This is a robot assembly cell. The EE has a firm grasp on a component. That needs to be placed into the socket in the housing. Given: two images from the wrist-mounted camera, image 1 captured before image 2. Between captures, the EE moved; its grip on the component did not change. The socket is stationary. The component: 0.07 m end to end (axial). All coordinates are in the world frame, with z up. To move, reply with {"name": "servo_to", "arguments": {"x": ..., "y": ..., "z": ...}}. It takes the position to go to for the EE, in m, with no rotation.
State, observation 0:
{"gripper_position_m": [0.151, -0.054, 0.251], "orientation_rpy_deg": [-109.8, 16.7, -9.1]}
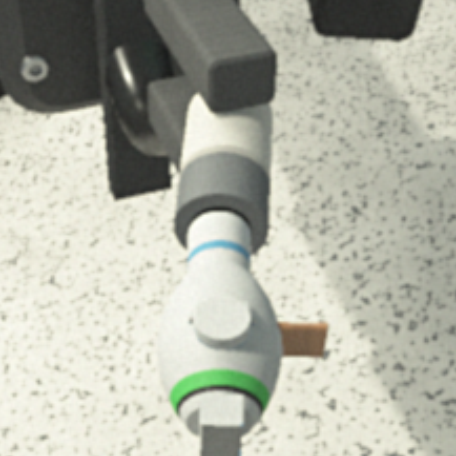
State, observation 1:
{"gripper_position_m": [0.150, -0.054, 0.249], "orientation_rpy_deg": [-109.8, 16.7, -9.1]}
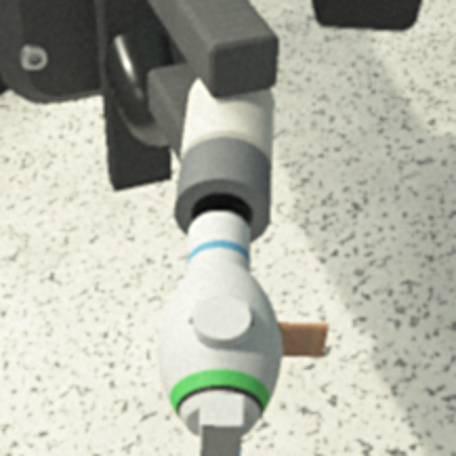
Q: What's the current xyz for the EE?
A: [0.150, -0.054, 0.249]
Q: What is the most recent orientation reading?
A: [-109.8, 16.7, -9.1]
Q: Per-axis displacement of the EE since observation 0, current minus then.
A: [-0.001, 0.000, -0.002]
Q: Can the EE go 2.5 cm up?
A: {"name": "servo_to", "arguments": {"x": 0.150, "y": -0.054, "z": 0.274}}
